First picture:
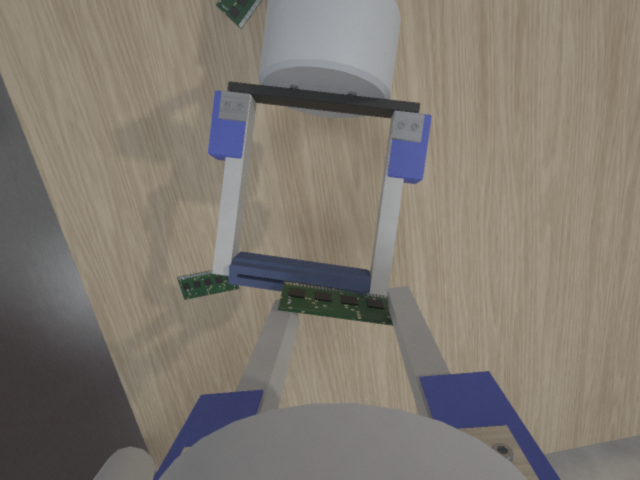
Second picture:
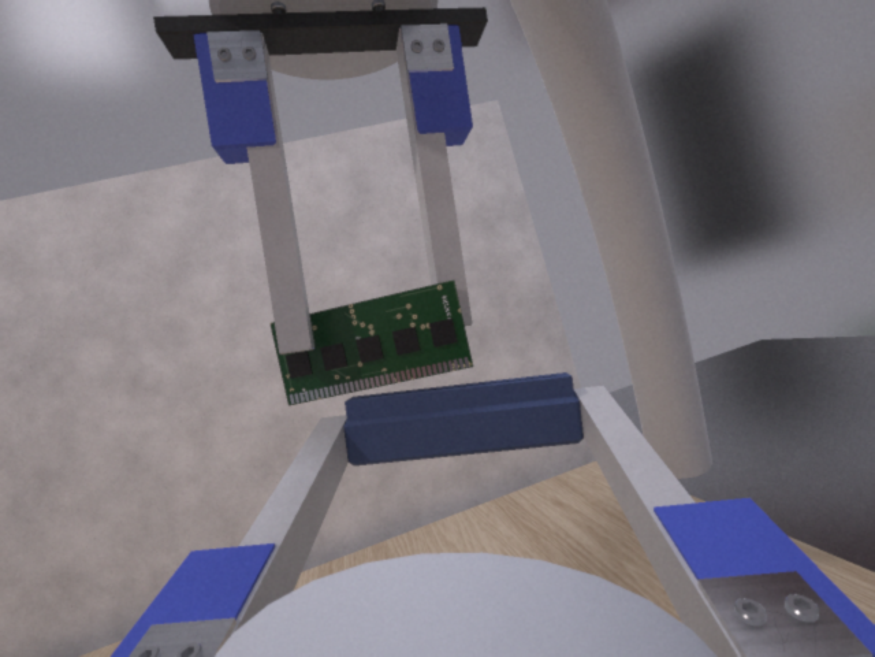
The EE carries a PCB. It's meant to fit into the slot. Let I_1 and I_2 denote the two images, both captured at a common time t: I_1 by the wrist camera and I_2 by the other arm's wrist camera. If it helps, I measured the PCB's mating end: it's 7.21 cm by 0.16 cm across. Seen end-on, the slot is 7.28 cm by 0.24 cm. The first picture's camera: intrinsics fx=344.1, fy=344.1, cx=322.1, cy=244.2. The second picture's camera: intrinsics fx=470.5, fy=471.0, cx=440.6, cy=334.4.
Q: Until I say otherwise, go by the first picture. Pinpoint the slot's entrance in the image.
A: x=297, y=284
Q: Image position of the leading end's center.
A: x=346, y=291
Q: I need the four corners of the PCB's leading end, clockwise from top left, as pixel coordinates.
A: x=286, y=281, x=405, y=298, x=404, y=300, x=286, y=284
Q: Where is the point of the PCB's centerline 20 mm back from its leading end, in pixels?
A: x=349, y=307
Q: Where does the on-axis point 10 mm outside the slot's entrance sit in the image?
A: x=295, y=291
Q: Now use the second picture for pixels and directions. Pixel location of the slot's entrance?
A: x=456, y=386
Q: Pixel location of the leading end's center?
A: x=379, y=386
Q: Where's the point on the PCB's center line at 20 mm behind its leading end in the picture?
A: x=367, y=334
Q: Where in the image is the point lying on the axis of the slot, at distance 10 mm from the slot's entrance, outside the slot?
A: x=453, y=360
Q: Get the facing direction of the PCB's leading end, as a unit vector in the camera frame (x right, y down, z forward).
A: [0.22, 0.98, 0.01]
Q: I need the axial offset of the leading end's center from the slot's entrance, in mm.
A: 3.6
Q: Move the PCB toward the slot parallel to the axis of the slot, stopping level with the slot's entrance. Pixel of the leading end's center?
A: x=380, y=396
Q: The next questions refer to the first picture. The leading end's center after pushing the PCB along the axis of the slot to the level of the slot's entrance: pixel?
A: x=346, y=288
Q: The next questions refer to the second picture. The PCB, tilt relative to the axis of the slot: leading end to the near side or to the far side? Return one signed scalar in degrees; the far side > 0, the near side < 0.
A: -1.0
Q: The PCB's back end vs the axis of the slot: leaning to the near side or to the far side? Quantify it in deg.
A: 1.0 degrees to the far side
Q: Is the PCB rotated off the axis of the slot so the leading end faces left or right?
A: right
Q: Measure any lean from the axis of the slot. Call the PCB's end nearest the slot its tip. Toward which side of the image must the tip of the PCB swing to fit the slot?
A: Left
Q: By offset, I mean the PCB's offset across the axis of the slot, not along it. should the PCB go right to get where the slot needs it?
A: yes
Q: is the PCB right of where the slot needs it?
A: no
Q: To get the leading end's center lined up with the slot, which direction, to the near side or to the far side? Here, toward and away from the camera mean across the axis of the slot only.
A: near side
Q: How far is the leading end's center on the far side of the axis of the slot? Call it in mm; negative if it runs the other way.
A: 2.4
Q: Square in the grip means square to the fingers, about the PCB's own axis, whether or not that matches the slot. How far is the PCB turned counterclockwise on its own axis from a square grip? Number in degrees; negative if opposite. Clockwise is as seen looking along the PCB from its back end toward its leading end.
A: -16.9
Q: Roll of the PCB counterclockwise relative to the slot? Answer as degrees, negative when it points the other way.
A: -2.0
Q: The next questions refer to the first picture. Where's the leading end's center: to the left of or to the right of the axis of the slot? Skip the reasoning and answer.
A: right
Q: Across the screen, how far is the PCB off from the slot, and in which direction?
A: 28.5 mm to the right
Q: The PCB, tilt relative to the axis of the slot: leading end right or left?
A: left
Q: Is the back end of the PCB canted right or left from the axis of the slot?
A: right
